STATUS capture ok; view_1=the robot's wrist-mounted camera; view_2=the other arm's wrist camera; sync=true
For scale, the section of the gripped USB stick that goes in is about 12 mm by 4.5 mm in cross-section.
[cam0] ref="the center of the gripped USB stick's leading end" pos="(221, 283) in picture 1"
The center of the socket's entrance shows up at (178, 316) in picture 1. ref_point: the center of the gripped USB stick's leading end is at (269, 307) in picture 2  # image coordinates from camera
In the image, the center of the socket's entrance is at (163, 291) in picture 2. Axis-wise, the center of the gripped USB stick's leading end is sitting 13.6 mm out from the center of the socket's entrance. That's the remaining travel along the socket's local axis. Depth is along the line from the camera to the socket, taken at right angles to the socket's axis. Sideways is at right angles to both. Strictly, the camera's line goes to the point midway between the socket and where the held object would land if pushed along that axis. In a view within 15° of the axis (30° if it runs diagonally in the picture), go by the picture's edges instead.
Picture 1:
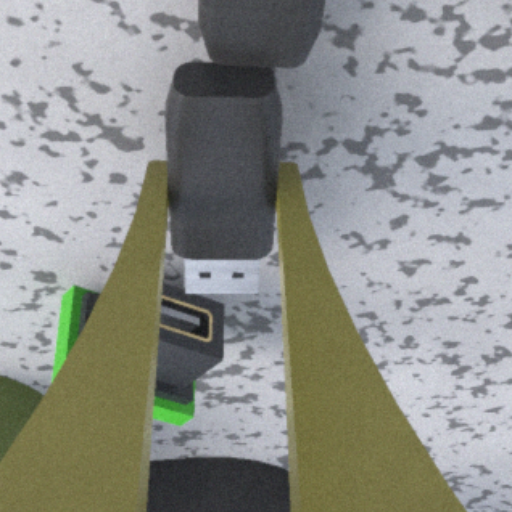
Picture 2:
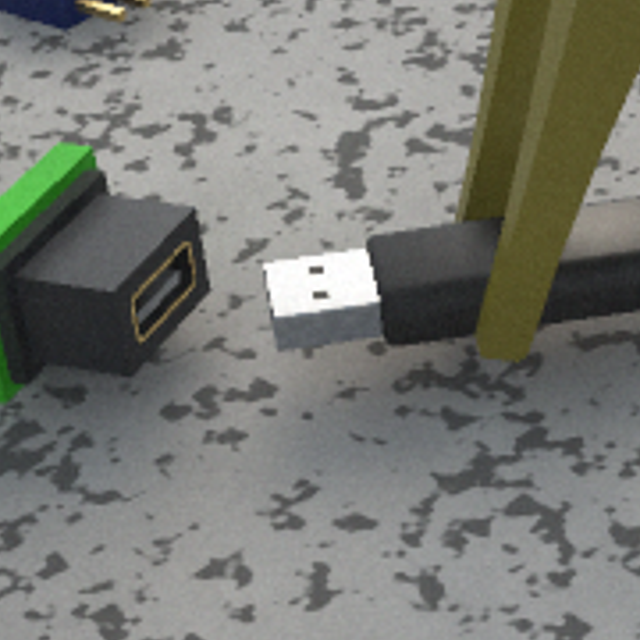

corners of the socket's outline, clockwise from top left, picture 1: (147, 293), (209, 314), (208, 339), (146, 319)
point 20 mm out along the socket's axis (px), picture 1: (243, 265)
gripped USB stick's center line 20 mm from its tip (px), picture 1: (222, 211)
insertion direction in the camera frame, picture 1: [-0.58, 0.50, 0.64]
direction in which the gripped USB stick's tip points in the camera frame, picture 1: [-0.05, 0.63, 0.78]
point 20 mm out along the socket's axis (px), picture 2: (320, 315)
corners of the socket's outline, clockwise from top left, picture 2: (187, 243), (194, 281), (140, 339), (132, 301)
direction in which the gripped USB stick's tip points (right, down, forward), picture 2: [-0.99, 0.15, -0.04]
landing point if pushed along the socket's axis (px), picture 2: (163, 291)
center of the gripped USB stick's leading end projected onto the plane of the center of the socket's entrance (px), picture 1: (178, 316)
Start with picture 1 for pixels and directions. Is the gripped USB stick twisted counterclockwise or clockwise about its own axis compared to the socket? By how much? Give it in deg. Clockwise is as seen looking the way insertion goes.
0°
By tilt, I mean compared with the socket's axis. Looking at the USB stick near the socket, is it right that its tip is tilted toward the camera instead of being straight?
No
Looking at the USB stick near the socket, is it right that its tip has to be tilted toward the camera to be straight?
Yes
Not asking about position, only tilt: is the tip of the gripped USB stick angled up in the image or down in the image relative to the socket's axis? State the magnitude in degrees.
down, 25°
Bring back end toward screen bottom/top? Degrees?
Toward screen bottom, 25°
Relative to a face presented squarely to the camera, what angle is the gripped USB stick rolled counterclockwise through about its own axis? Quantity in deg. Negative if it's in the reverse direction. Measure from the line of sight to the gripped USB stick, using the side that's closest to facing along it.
0
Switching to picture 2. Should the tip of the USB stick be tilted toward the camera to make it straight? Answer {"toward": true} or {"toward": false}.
{"toward": false}
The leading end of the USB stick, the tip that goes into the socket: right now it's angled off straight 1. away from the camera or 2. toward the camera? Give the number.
2
